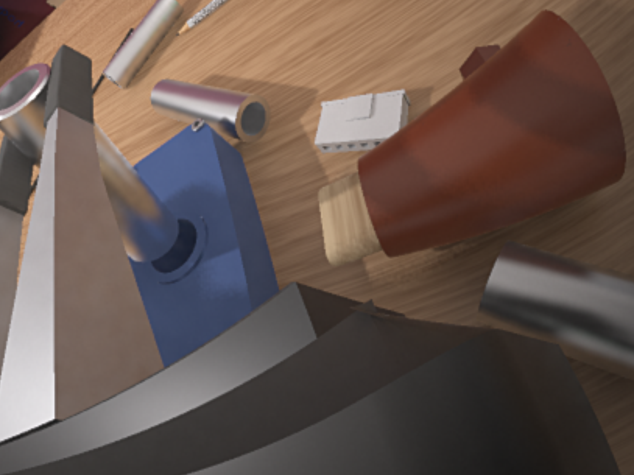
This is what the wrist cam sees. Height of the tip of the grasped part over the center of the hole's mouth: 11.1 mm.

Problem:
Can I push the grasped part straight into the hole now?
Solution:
No. Swing the grasped part's rear end 10° down in the image and 9° away from the camera, pivoting on its leading end. Move the grasped part 1.1 mm up in the image and 1.5 mm towards the camera. Then guide it straight in.
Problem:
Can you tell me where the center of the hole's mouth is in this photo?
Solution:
(172, 245)
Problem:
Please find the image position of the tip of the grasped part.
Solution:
(151, 235)
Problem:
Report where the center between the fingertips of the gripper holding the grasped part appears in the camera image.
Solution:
(44, 101)
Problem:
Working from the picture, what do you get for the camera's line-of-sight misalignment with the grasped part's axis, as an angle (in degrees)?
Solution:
43
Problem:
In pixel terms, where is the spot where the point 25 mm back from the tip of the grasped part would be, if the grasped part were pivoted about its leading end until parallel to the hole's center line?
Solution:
(106, 208)
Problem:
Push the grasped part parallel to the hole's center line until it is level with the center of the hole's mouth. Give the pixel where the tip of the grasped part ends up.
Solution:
(169, 246)
